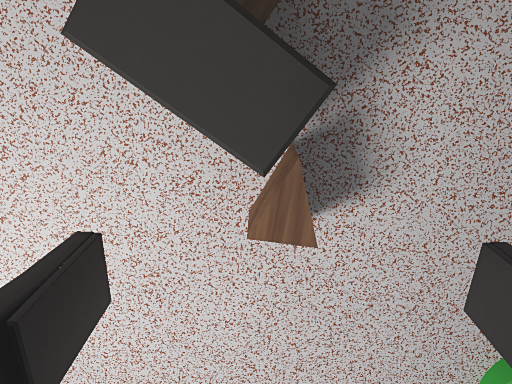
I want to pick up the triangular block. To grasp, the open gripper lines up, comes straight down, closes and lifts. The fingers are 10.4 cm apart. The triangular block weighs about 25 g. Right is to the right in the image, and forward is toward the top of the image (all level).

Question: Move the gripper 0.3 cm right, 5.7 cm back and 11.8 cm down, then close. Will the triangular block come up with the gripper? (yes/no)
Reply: no

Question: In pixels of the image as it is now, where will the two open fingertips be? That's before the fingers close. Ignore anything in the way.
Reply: (198, 243) and (354, 247)

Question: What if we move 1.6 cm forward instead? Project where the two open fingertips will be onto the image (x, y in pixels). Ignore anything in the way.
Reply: (98, 216) and (484, 226)
